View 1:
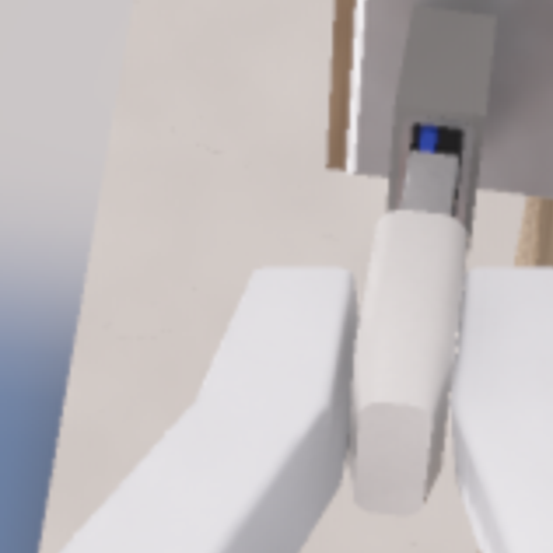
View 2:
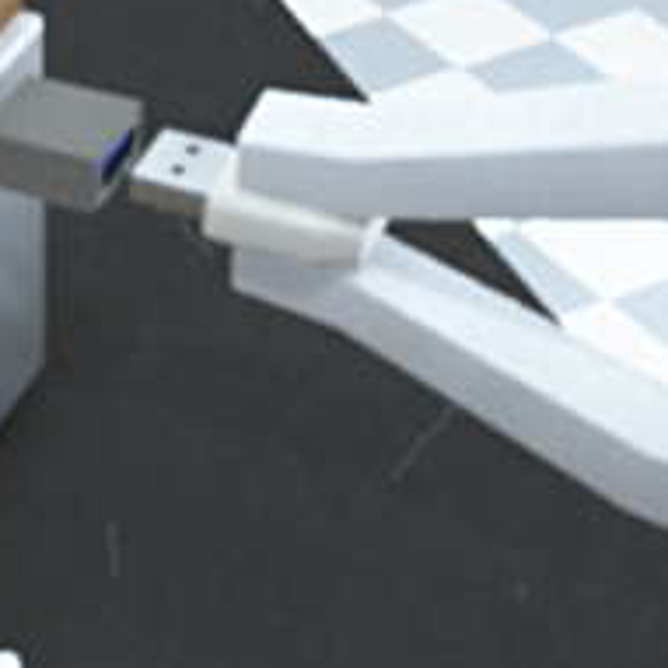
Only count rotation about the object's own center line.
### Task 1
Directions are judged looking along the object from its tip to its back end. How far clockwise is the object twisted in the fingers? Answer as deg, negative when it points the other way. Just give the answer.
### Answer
-9
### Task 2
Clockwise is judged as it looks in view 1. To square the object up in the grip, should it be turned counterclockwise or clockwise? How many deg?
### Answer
counterclockwise, 9°
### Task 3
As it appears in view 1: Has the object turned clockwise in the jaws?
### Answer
yes
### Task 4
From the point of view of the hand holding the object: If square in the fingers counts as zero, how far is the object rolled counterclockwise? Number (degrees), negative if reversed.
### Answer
-9
